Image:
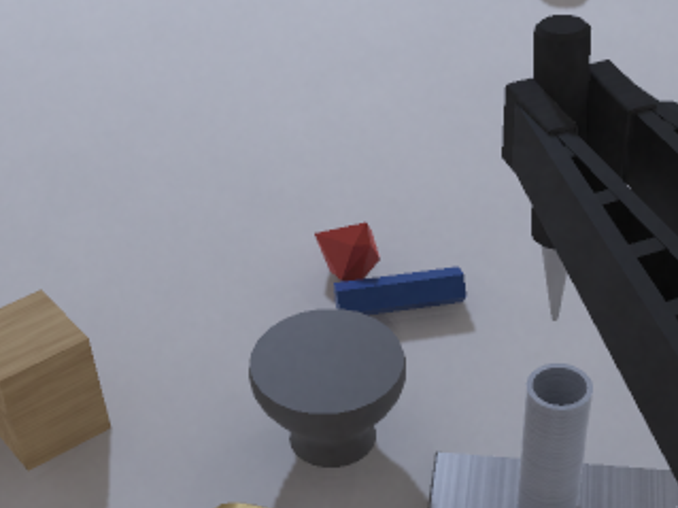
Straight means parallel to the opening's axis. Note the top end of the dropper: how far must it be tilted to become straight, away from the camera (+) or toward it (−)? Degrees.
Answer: -6°

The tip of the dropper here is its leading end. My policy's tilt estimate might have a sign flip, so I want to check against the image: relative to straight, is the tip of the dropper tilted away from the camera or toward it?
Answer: The tip is tilted toward the camera.

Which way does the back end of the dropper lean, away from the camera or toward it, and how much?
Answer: Away from the camera, 6 degrees.

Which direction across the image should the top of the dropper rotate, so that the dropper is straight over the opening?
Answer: Right

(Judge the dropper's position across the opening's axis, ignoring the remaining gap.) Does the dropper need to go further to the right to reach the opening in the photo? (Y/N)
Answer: Y

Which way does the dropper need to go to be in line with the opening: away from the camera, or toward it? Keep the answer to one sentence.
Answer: It needs to go toward the camera.

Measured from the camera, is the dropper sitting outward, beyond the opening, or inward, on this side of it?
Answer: Outward

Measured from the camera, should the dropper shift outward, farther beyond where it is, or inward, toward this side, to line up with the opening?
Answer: Inward
